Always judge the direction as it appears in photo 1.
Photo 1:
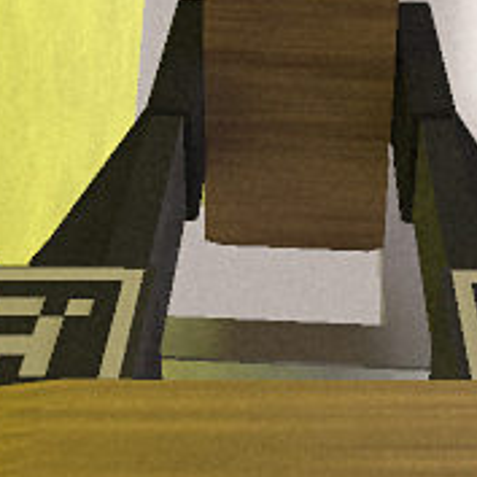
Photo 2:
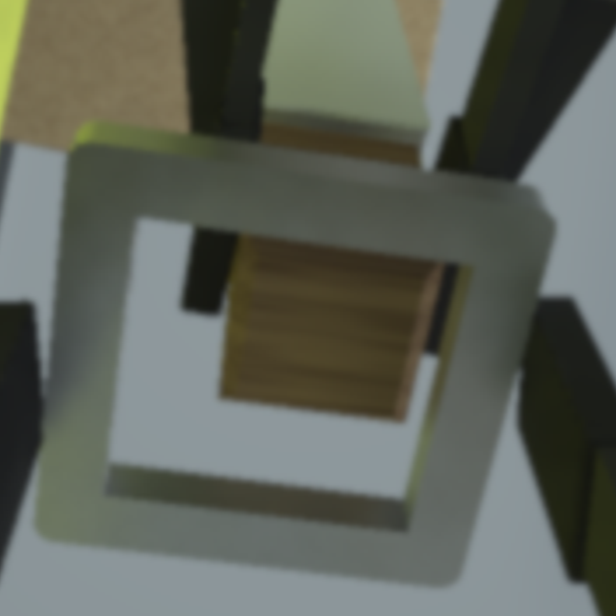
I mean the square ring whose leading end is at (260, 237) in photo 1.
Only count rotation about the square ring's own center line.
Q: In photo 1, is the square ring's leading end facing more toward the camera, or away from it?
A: Toward

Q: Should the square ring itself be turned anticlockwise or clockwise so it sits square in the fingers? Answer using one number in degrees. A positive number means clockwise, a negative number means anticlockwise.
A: +9
